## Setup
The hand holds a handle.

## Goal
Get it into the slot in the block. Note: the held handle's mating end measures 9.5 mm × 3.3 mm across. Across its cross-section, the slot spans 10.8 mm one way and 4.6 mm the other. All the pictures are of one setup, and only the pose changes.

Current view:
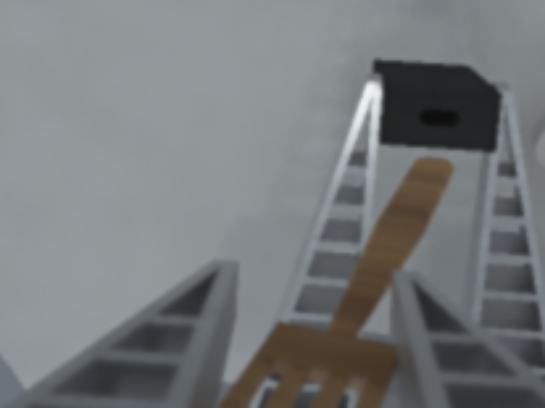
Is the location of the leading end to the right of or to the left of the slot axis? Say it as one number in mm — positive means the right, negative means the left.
-4.2

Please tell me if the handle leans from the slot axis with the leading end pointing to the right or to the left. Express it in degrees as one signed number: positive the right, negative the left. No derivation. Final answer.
16

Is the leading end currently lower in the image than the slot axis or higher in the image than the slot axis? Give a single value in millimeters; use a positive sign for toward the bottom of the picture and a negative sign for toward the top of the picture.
4.8

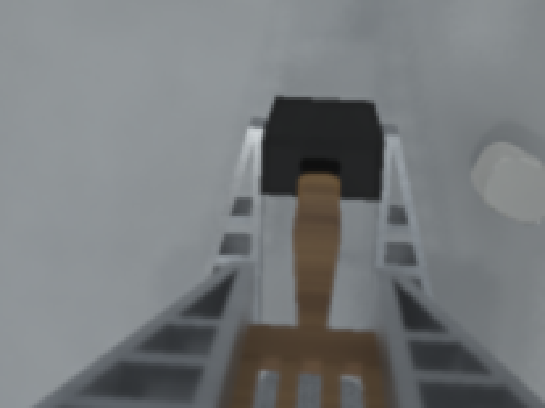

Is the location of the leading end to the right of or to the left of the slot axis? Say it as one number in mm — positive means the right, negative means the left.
0.0

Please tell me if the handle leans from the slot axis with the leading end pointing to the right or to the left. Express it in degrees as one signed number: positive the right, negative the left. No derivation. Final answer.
0

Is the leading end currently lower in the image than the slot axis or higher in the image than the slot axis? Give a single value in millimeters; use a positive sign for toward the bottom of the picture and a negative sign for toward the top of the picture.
0.0

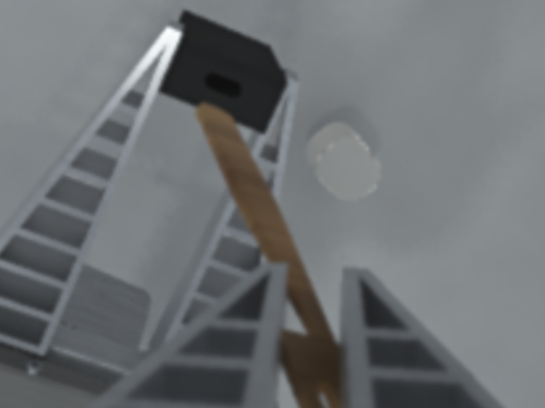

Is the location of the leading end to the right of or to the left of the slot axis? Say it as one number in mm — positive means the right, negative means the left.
-4.0

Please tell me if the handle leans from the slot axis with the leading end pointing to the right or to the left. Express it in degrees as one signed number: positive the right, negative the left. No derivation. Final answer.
-10

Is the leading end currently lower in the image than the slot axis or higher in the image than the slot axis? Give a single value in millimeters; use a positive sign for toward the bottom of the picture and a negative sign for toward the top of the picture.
-1.1

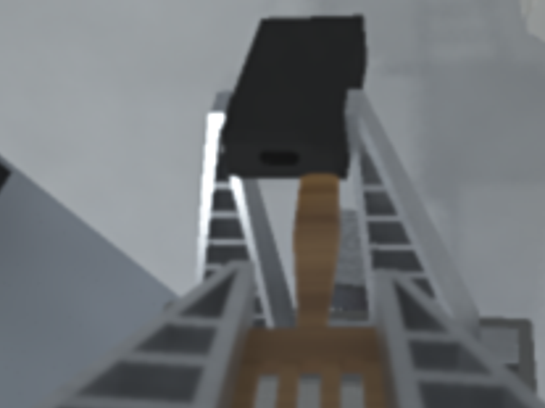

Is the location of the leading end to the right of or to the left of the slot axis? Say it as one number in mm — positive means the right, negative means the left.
10.8

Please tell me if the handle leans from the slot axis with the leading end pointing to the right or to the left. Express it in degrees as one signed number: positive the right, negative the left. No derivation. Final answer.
-1

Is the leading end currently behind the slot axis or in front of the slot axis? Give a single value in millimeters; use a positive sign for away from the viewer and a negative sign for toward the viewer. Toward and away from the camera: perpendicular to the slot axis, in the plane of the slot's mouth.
-4.2
